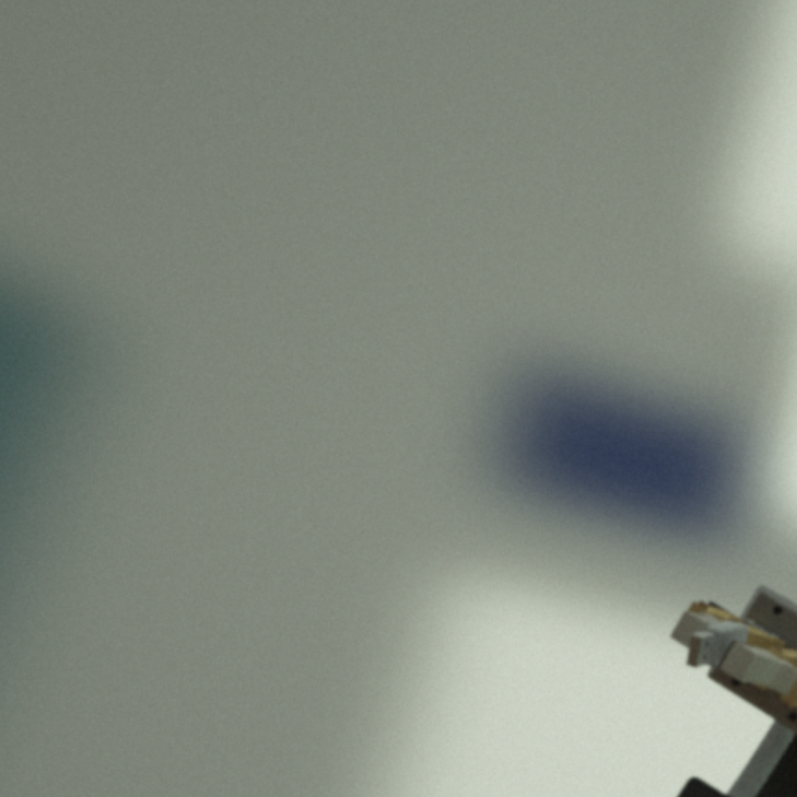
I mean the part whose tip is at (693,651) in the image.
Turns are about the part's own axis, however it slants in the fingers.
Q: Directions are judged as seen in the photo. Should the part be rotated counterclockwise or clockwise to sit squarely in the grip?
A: clockwise

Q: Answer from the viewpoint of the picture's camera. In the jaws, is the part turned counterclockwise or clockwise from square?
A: counterclockwise

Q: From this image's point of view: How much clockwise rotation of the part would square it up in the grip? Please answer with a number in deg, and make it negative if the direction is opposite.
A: 17

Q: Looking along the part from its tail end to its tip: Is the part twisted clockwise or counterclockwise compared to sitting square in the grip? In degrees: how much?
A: 17° clockwise
